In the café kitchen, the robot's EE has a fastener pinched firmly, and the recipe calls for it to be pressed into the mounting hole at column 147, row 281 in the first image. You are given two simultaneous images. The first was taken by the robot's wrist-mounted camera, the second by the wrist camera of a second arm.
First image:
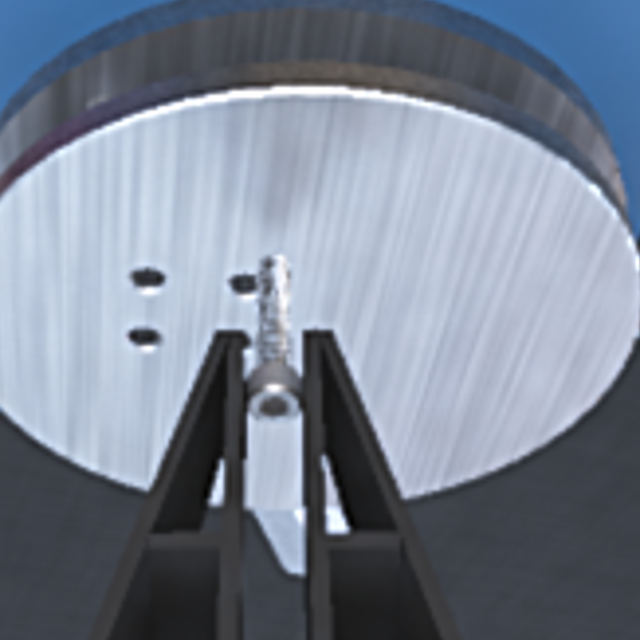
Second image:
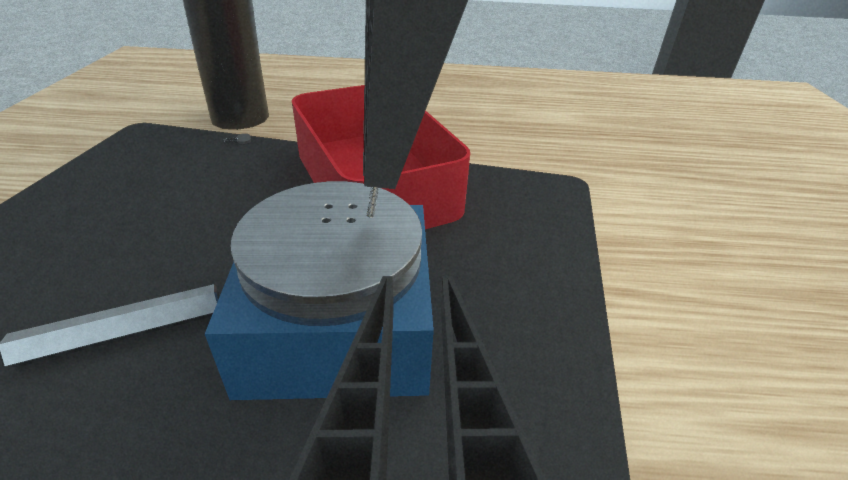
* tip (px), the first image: (274, 265)
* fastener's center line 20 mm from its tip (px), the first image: (274, 384)
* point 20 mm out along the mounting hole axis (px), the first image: (138, 413)
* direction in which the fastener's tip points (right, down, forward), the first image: [-0.01, -0.63, 0.78]
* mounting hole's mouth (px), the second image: (352, 205)
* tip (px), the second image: (370, 215)
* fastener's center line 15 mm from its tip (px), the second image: (374, 190)
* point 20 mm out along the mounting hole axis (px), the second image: (350, 172)
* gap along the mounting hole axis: 4.3 mm
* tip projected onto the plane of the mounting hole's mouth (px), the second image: (370, 222)
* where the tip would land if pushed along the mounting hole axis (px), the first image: (273, 238)
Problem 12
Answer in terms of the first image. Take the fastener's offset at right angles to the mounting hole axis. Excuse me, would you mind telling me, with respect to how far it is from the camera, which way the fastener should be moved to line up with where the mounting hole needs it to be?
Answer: Farther from the camera
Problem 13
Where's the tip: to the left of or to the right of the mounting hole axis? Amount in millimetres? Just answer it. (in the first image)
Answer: right, 15.6 mm
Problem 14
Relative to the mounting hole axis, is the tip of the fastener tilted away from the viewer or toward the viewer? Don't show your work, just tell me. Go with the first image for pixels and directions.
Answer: away
